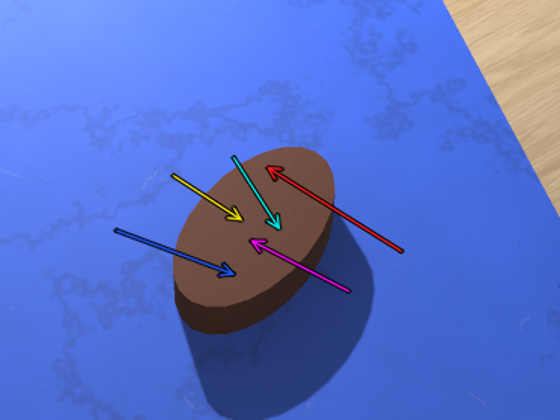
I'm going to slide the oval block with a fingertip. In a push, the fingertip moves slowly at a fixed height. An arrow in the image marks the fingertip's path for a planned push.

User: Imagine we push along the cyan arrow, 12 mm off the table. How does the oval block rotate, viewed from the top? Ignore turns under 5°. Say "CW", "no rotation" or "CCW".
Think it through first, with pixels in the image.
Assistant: The push goes from (233, 157) to (278, 228).
In the image, it goes mostly down.
The center of mass is at (255, 237).
The push's line passes right of the center of mass.
Pushing down, right of the center of mass, turns it clockwise.
Answer: CW
